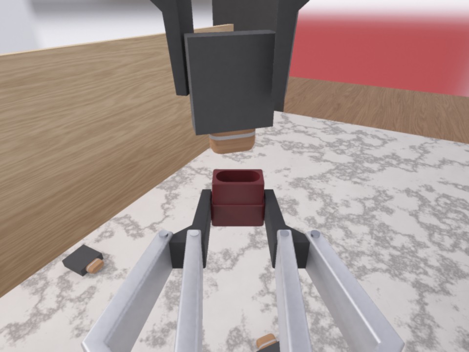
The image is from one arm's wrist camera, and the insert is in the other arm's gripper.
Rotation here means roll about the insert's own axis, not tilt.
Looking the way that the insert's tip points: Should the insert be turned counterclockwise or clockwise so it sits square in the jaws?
clockwise
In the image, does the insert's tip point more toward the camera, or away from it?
away
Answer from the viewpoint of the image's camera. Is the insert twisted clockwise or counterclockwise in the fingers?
counterclockwise
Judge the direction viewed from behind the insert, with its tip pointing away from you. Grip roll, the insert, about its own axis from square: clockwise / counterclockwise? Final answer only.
counterclockwise
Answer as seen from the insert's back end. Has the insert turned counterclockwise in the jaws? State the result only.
yes
